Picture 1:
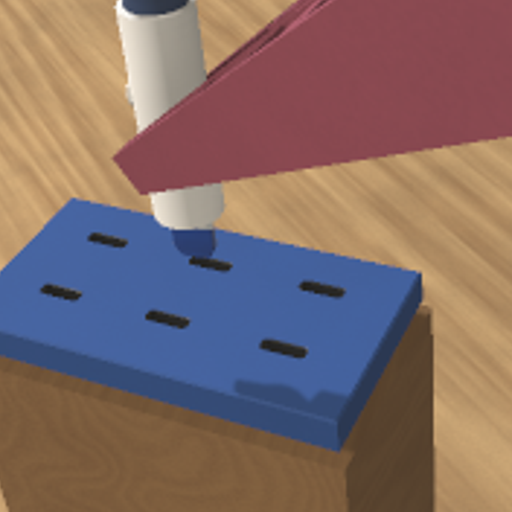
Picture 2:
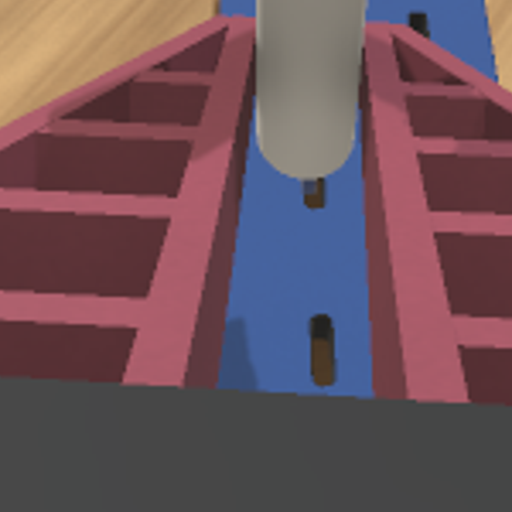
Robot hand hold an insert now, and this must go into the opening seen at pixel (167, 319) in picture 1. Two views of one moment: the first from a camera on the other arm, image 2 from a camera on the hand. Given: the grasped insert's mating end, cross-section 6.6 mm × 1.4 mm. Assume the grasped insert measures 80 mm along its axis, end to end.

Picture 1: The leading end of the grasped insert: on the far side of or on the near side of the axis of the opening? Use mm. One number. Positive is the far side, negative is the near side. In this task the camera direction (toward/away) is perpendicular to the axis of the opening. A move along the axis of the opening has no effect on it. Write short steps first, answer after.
Picture 1: tip at (196, 254), opening at (167, 319)
Picture 2: tip at (303, 175), opening at (313, 178)
Let g be the gap along the axis, d the offset away from picture 1's camera, and s the offset to the right in picture 1
s ≈ 6.2 mm
In picture 1 it looks 8.6 mm out along the axis: 0.76 g + 0.65 d - 0.01 s = 8.6
In picture 2 it looks -1.1 mm across the axis (right is positive): 0.76 d + 0.65 s = -1.1
Solving: g = 17.2 mm, d = -6.8 mm
Answer: -6.8
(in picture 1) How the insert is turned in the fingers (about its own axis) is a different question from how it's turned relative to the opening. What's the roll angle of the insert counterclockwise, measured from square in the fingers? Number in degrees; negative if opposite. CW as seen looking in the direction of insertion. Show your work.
Across its tip, its midline runs from (182, 252) to (211, 256)
Square in the fingers, that would run from (183, 251) to (210, 258)
So it's rolled about 12° counterclockwise
Answer: +12
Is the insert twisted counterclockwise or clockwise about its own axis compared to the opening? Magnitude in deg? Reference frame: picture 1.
counterclockwise, 7°
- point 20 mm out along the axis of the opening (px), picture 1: (148, 220)
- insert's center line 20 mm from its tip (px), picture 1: (178, 142)
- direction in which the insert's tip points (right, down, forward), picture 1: [0.10, 0.79, 0.60]
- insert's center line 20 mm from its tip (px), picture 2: (308, 71)
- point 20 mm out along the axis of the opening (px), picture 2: (318, 88)
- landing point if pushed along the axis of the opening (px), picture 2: (300, 248)
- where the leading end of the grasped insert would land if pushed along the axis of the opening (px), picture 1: (210, 339)
